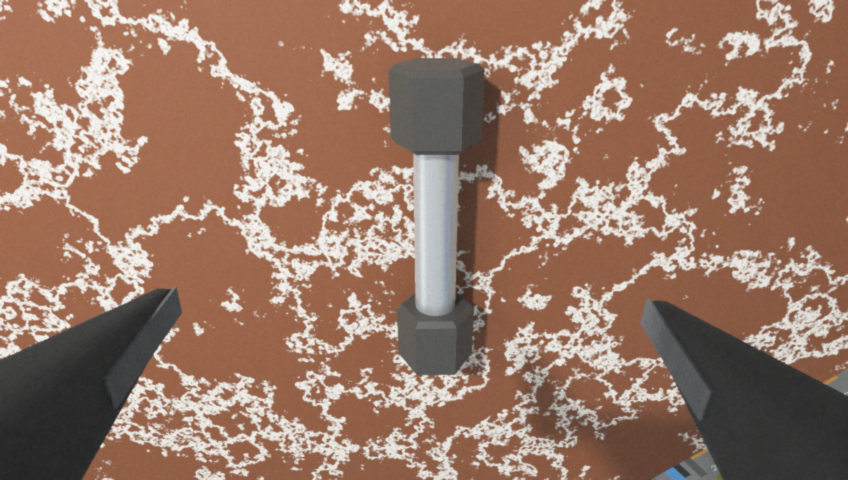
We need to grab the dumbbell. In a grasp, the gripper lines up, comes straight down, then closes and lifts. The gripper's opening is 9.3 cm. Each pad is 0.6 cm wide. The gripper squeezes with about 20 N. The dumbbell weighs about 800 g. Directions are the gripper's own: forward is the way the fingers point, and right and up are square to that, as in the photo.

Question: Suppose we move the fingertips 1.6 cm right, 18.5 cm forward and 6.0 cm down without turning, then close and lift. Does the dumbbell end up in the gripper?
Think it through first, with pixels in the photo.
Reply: Open fingertips: (360, 203) and (526, 208)
Their height above the table: 1.5 cm
Way in: clear.
The fingers overlap it by 1.7 cm from their tips.
Width at the pads: 2.3 cm
Once gripped, the pads press on it head-on.
Weight: about 800 g
Center of mass: (435, 230), 1.3 cm horizontally from the middle of where it's gripped
The pads can hold that.
Answer: Yes.
